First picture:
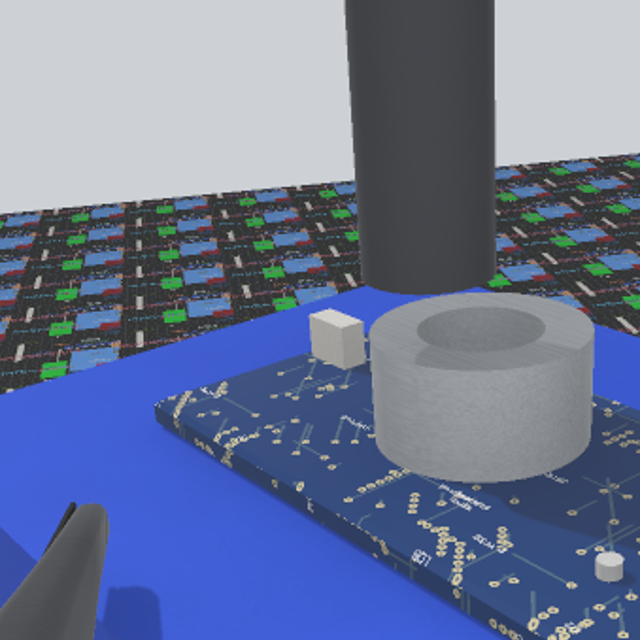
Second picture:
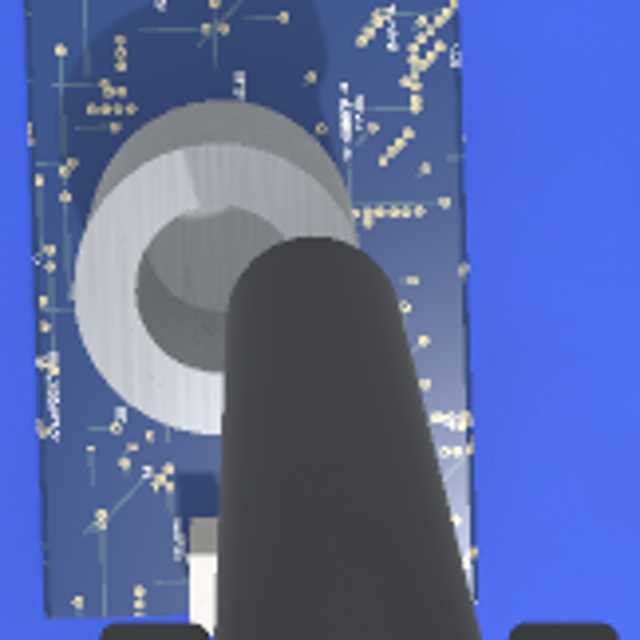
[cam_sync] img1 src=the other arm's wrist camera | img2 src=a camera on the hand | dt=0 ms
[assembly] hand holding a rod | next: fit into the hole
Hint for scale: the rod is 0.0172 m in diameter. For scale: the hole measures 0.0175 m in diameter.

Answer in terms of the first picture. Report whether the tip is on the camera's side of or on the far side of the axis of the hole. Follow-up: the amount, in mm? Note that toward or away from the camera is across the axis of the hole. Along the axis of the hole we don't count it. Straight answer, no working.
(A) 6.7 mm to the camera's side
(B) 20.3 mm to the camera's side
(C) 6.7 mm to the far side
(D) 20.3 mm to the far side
A
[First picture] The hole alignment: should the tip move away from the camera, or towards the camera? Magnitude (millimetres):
away, 6.7 mm
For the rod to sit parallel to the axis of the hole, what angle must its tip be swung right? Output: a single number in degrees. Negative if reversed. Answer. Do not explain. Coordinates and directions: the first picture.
0
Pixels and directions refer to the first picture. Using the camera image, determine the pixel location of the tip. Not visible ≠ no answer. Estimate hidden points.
(428, 273)
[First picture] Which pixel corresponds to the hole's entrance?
(480, 328)
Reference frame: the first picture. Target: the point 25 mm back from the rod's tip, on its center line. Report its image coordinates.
(421, 67)
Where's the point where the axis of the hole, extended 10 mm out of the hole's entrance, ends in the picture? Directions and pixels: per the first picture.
(479, 256)
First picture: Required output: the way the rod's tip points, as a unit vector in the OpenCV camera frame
[0.05, 0.89, 0.44]
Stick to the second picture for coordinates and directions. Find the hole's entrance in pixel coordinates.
(219, 289)
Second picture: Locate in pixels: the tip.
(313, 324)
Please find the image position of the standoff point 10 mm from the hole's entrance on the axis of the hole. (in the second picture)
(216, 332)
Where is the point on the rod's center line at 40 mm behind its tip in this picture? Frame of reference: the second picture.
(340, 584)
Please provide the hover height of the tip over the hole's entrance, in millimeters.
10.1 mm
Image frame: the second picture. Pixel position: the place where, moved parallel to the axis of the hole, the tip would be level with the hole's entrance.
(309, 280)
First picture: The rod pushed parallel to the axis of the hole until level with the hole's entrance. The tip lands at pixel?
(431, 347)
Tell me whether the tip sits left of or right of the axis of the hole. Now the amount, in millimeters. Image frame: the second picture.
right, 9.4 mm
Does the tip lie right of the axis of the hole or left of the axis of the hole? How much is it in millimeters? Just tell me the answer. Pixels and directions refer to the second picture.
right, 9.4 mm
